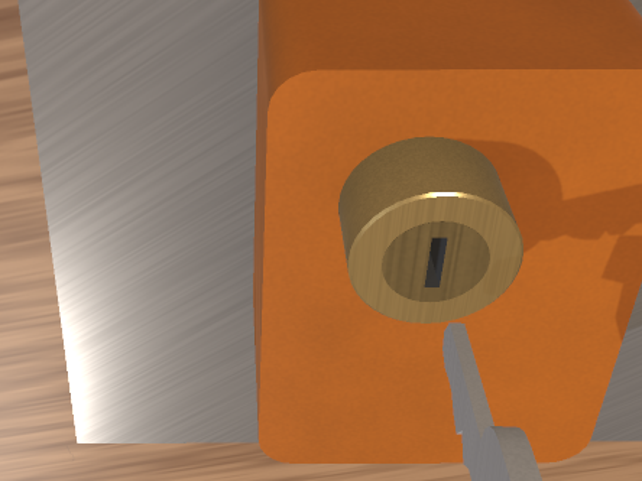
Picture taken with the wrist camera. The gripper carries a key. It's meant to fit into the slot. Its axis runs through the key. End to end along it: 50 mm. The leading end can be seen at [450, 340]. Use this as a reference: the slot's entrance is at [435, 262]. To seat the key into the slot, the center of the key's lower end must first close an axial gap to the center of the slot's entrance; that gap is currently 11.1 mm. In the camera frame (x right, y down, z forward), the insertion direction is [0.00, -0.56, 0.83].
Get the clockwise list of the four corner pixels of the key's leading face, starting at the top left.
[444, 331], [458, 332], [456, 349], [442, 348]

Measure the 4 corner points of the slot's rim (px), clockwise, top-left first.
[431, 237], [447, 237], [439, 287], [424, 287]

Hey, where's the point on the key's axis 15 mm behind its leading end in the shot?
[468, 410]

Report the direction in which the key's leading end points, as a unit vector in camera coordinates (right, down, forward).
[0.07, -0.35, 0.93]

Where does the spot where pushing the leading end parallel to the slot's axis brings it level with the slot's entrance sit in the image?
[435, 282]

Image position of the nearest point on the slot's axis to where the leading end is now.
[451, 320]

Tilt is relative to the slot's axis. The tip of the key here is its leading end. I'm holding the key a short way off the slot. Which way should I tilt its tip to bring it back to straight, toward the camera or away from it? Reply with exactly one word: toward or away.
toward

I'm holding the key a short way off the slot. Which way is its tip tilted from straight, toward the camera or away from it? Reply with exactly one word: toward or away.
away

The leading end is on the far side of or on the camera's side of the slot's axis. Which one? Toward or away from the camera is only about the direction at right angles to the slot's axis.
Far side

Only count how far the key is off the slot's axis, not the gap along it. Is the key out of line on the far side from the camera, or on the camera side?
On the far side from the camera, 4 mm.
